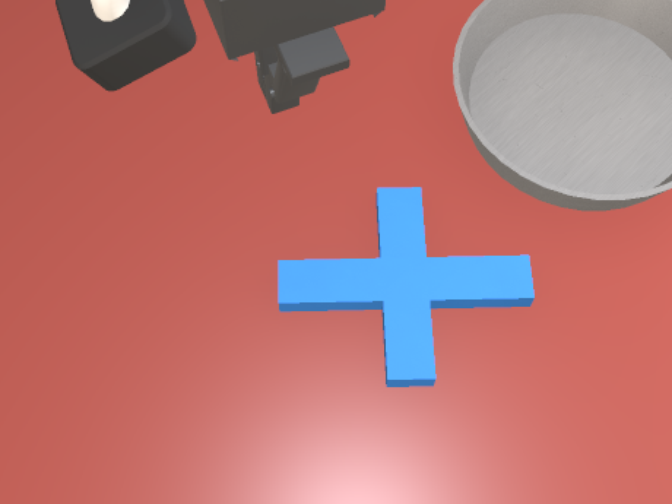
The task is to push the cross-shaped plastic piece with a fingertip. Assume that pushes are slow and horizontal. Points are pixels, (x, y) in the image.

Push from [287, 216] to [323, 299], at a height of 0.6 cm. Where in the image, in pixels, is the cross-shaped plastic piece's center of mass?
[404, 283]

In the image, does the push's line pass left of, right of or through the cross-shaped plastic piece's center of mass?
Left of it

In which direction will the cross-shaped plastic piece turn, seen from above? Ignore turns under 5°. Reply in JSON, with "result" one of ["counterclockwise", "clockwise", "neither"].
{"result": "counterclockwise"}
